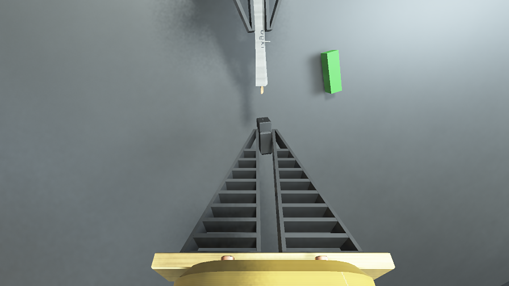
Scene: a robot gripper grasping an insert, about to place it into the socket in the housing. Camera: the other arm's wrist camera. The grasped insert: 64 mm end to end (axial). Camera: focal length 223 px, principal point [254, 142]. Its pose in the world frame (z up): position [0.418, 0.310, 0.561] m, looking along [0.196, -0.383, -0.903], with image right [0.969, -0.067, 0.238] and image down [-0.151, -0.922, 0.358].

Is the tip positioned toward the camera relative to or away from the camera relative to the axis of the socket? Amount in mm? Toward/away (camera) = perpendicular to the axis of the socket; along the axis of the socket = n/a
Can't tell exactly from this view: probably between 6.0 mm toward and 4.0 mm away. A closer look or another angle would help.
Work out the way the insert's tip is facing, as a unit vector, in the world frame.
[-0.01, -1.00, -0.03]
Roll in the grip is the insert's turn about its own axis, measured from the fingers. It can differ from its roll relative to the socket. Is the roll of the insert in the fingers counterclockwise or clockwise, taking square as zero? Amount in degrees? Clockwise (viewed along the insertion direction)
Can't tell exactly from this view: somewhere between 63° clockwise and 1° clockwise. A closer look or another angle would help.
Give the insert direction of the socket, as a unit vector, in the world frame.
[0.00, -1.00, 0.00]
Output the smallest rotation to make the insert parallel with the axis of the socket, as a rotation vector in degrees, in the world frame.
[-2, 0, 0]
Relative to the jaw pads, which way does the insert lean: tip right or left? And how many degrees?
Left, 1°
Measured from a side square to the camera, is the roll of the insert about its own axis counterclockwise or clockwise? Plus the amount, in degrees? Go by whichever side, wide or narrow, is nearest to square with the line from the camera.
Unclear from this view: probably between 22° clockwise and 40° counterclockwise. I'd look again from closer, or from another side.
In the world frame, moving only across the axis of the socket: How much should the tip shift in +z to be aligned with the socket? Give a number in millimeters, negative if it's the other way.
0.0
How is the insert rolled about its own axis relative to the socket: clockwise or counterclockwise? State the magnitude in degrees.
Hard to tell from this view: somewhere between 28° clockwise and 34° counterclockwise. A closer look or another angle would help.
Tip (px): [262, 93]
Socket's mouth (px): [263, 119]
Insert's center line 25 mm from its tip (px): [260, 51]
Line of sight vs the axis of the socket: 73°
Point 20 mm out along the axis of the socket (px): [262, 89]
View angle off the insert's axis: 78°
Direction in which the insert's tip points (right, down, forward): [0.05, 0.91, 0.41]
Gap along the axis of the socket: 18.0 mm
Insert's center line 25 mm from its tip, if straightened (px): [259, 51]
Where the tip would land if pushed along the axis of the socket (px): [263, 119]
